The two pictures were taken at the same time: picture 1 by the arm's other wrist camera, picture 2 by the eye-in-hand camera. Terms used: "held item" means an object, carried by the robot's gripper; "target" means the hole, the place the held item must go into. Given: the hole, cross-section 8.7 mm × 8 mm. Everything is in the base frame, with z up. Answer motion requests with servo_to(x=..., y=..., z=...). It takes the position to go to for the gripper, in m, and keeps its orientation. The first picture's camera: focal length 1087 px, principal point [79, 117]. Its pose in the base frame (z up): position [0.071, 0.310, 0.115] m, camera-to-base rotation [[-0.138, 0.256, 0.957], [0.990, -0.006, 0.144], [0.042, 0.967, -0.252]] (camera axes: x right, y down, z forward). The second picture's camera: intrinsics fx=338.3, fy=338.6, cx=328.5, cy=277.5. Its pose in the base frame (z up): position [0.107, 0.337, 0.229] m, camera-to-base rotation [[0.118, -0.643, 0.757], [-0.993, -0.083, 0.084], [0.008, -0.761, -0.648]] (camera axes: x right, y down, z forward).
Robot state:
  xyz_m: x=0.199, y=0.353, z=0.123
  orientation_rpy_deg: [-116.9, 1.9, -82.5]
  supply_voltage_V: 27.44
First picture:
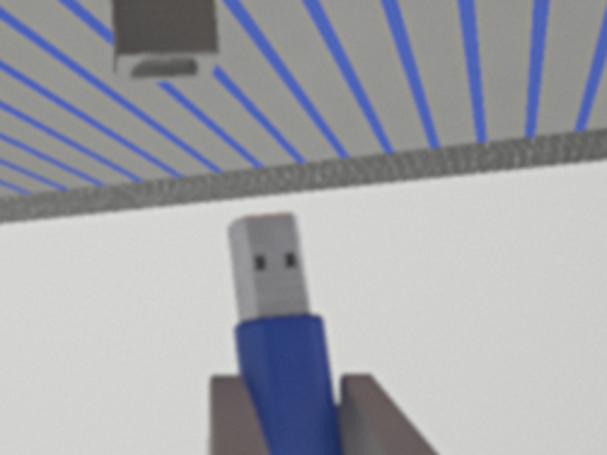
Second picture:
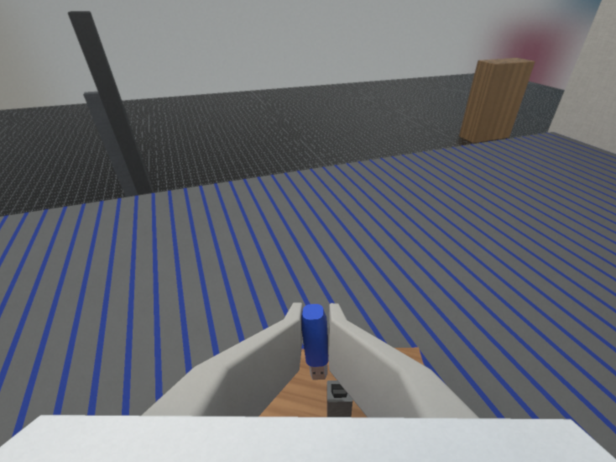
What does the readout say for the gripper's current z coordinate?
0.123
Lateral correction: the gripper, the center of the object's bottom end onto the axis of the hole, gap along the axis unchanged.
servo_to(x=0.203, y=0.343, z=0.123)
